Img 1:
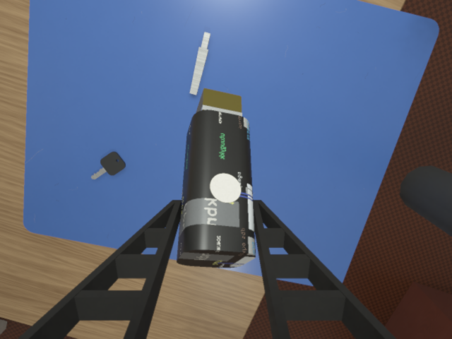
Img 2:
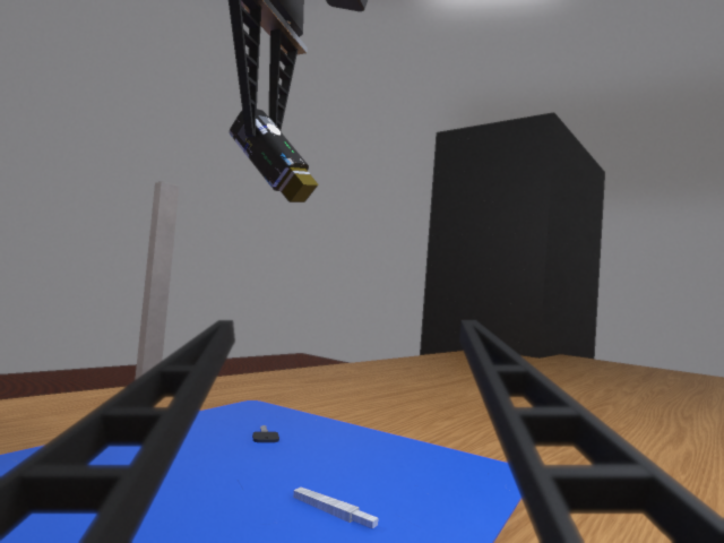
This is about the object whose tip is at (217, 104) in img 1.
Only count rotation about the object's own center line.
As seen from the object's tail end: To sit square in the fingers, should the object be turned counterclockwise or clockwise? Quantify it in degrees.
Counterclockwise, 17 degrees
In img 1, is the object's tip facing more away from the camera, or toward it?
Away
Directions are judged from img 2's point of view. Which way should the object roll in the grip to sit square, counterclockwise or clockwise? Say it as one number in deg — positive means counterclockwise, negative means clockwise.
-17
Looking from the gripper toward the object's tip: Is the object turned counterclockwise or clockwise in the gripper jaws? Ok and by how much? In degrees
Clockwise, 17 degrees
